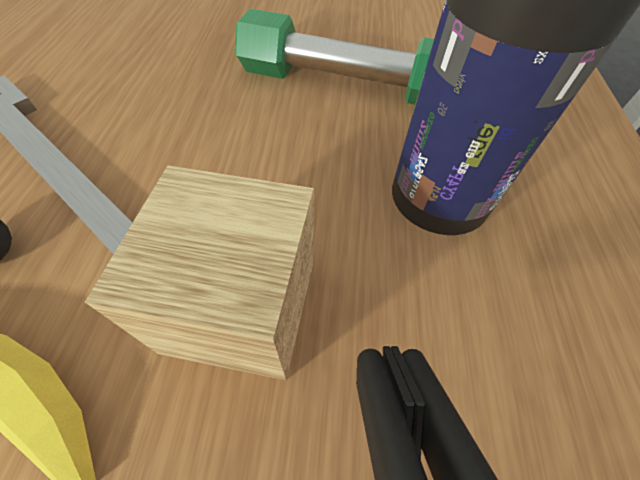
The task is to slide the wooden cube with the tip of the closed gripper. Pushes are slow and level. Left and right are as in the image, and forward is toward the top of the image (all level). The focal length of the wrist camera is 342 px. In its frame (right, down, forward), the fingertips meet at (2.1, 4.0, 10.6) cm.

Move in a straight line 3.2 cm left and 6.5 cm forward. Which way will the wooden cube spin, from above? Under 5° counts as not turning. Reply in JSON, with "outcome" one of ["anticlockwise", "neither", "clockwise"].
{"outcome": "anticlockwise"}

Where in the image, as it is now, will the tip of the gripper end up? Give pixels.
(293, 203)

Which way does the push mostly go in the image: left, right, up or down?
up

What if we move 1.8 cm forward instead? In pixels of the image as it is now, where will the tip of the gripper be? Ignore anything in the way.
(382, 312)

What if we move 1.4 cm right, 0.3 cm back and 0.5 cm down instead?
(430, 381)
